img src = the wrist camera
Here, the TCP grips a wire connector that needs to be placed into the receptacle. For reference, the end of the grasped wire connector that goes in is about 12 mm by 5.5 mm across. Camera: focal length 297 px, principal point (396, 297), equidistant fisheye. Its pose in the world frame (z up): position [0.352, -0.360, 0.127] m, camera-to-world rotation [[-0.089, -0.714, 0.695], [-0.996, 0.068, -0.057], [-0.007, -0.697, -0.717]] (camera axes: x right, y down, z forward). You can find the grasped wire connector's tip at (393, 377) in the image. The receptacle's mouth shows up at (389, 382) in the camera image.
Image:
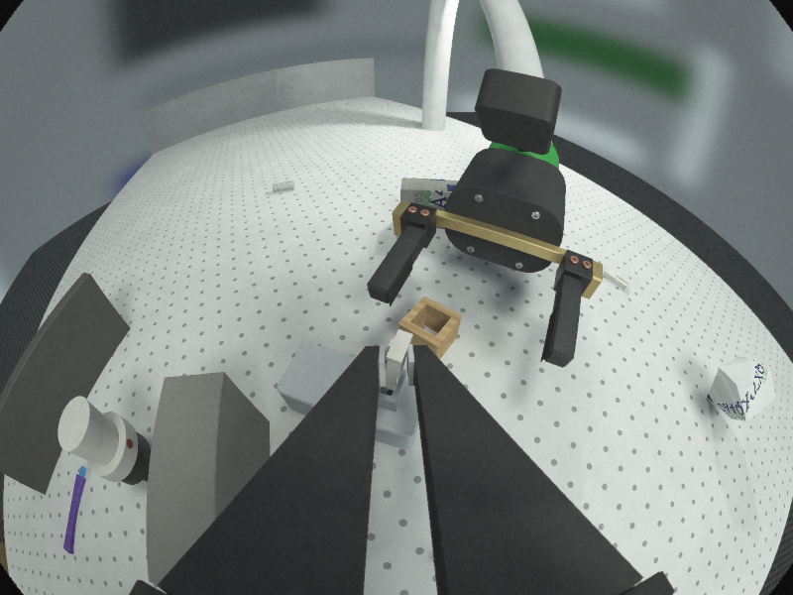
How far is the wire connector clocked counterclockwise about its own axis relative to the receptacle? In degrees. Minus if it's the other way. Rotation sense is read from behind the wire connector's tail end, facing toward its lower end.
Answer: -2
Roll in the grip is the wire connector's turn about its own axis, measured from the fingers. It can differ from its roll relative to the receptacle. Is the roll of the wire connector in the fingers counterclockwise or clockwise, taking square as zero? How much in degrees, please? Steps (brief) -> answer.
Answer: Across its lower end, its midline runs from (387, 375) to (398, 379)
Square in the fingers, that would run from (386, 377) to (399, 378)
So it's rolled about 20° clockwise
Answer: Clockwise, 20°
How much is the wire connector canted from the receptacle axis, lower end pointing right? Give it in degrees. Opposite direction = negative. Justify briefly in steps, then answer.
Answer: Lower end at (393, 377)
20 mm back along its center line: (397, 354)
If it were straight, that would be at (392, 353)
The difference has a component of 5.7 px right
At about 2.58 px/mm, that's 5.7 / 2.58 = 2.2 mm
Its tail end leans asin(2.2 / 20) = 6° that way, so its lower end points left
Answer: -6
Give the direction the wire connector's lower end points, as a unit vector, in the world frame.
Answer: [0.04, 0.11, -0.99]
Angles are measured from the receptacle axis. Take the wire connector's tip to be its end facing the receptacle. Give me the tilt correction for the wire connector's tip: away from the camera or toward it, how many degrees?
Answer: Toward the camera, 2°
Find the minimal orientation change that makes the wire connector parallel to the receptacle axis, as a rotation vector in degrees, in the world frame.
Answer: [-6, 2, 0]
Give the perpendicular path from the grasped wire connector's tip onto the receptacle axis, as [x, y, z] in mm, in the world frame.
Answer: [0.8, 1.6, 0.0]
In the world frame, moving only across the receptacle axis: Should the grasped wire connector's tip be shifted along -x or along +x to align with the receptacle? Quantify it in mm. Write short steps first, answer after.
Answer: Move right ≈ -1.6 mm, along [-0.04, -1.00, 0.00]
Move farther from the camera ≈ 0.7 mm, along [1.00, -0.04, 0.00]
x: -1.6 × -0.04 + 0.7 × 1.0 = 0.8 mm
Answer: +x, 0.8 mm
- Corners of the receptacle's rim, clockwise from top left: (387, 370), (399, 373), (391, 396), (379, 392)
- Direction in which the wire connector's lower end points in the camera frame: [-0.10, 0.67, 0.73]
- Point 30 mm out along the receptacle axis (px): (387, 346)
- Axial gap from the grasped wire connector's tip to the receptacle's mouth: 6.1 mm
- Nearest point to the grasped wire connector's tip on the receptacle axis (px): (389, 376)
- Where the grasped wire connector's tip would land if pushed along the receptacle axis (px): (393, 384)
